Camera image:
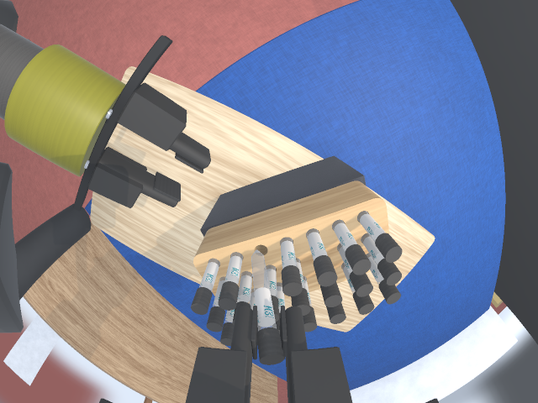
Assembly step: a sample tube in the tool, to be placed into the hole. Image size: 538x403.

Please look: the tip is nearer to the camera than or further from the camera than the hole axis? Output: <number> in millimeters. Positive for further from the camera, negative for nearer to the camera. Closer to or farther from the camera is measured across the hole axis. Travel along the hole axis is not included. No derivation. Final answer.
0.0

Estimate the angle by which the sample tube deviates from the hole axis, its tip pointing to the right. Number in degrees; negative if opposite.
-7

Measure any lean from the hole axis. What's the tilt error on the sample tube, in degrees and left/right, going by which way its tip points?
7° left

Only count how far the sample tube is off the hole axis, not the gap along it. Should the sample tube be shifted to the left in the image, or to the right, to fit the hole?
It should be shifted to the right.

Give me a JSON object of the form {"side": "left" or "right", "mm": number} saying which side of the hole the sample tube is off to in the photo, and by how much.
{"side": "left", "mm": 3.0}
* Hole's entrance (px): (261, 250)
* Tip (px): (256, 251)
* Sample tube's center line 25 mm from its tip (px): (259, 274)
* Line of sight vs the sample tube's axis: 35 degrees
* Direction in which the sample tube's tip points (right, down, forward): [-0.12, -0.38, 0.92]
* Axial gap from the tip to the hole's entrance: 1.2 mm
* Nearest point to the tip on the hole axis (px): (261, 251)
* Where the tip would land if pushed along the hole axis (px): (256, 250)
